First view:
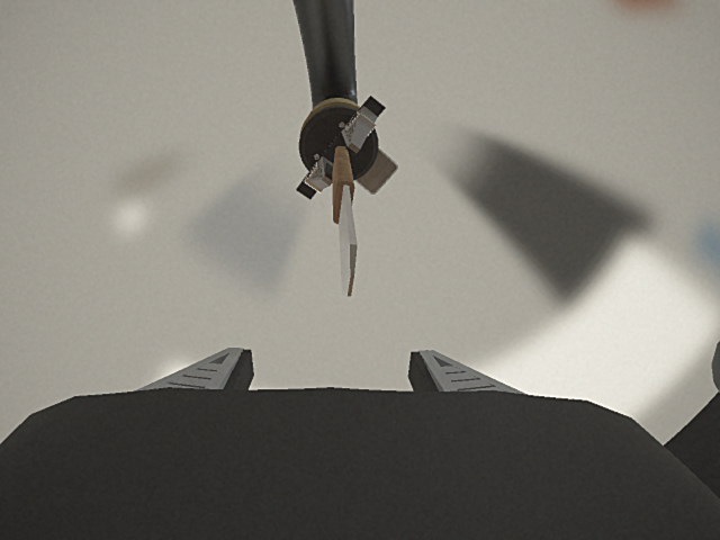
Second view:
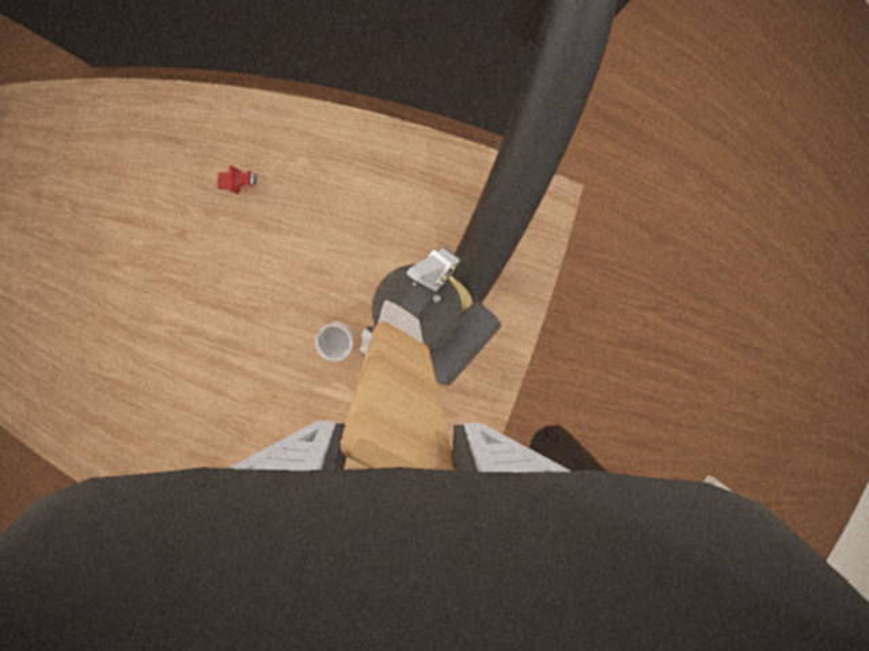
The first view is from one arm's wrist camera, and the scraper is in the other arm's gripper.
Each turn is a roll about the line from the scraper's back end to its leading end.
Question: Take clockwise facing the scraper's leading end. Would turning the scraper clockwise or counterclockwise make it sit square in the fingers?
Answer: Clockwise
